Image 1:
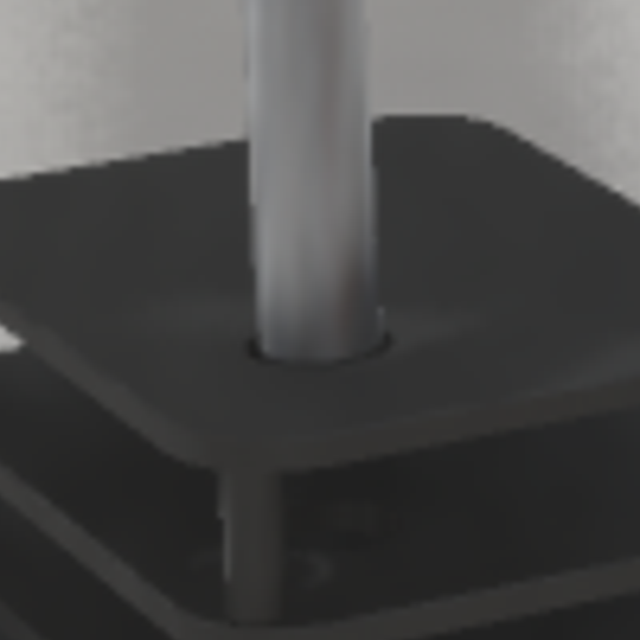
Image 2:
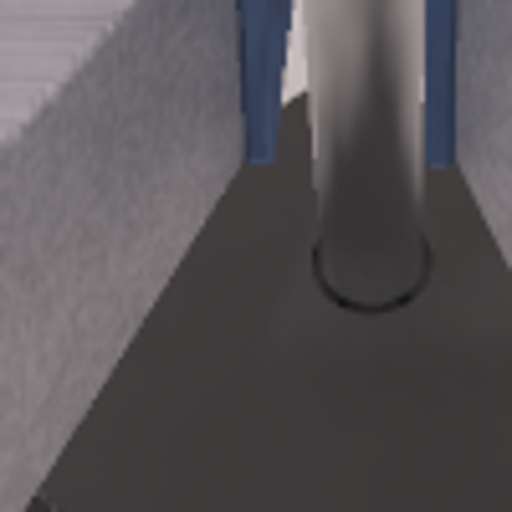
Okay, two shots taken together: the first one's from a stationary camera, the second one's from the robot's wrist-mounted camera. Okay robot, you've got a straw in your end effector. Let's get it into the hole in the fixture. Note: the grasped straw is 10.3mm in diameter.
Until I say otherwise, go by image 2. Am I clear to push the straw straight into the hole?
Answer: Yes. It's lined up and straight, so push it straight in.
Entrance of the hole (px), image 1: (319, 343)
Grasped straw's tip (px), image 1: (319, 341)
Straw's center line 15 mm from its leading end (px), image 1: (311, 172)
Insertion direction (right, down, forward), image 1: [0.00, 0.96, 0.29]
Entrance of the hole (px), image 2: (372, 261)
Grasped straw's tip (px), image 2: (372, 261)
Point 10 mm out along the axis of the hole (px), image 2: (370, 210)
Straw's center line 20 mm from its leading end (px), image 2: (368, 154)
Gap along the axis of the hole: 0.0002 m
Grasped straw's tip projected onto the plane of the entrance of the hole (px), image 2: (372, 261)
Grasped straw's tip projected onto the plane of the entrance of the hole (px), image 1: (319, 343)
